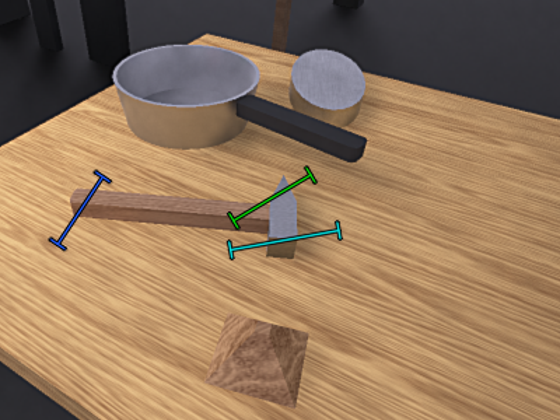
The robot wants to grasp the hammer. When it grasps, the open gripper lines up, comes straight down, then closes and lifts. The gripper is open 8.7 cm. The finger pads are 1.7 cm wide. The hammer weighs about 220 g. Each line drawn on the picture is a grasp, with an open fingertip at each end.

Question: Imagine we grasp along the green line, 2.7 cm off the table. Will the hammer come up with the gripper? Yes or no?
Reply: No
